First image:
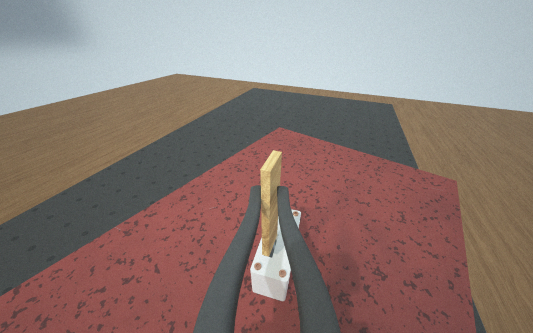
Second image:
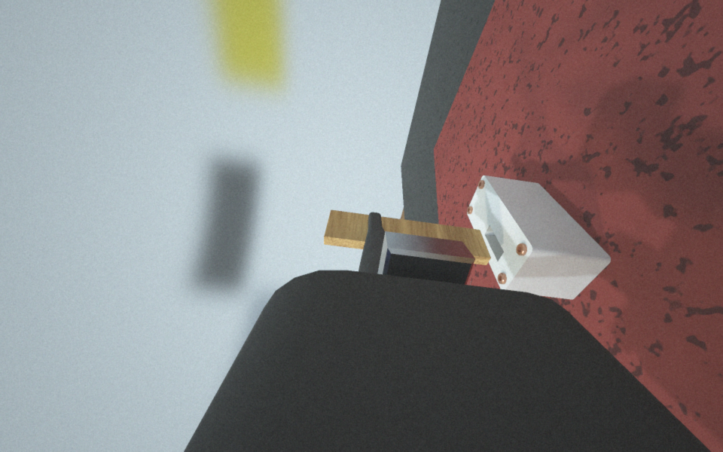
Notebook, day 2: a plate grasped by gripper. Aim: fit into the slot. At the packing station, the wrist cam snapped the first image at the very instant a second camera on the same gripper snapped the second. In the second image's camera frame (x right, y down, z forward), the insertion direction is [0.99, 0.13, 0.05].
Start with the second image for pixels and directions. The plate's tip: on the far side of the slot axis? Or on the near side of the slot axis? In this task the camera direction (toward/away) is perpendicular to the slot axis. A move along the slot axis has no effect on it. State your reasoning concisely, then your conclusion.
The second image: tip at (483, 246), slot at (493, 242)
The first image: tip at (270, 244), slot at (271, 244)
Let g be the gap along the axis, d the offset away from the second image's camera, and s the offset downward in the second image
s ≈ 3.2 mm
In the second image it looks 5.0 mm out along the axis: 0.88 g + 0.48 d - 0.01 s = 5.0
In the first image it looks 0.0 mm out along the axis: 0.54 g + 0.77 d - 0.35 s = 0.0
Solving: g = 8.0 mm, d = -4.1 mm
Answer: Near side

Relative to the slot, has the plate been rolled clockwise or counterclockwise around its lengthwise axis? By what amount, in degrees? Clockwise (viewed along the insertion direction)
4° clockwise

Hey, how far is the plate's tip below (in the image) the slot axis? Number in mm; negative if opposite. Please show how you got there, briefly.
Tip at (483, 246), slot at (493, 242)
Gap along the axis ≈ 7.9 mm
Pushed straight in, it lands at (496, 248)
Its miss has a component of 5.5 px toward the bottom of the picture
Scale that way ≈ 1.69 px/mm
Offset = 5.5 / 1.69 = 3.3 mm
Answer: 3.3

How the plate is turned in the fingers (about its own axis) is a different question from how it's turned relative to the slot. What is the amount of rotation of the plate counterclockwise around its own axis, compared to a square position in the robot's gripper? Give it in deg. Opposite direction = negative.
-19
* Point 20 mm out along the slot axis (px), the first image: (271, 231)
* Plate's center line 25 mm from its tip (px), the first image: (270, 226)
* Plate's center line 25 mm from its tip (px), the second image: (441, 241)
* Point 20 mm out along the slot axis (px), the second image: (460, 238)
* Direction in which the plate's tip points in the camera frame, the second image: [0.99, 0.13, 0.05]
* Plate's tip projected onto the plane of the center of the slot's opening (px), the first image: (269, 249)

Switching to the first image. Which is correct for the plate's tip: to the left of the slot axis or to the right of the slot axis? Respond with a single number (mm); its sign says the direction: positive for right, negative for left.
-1.3

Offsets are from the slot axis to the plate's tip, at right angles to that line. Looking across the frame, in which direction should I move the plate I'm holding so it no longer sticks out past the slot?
To the right.
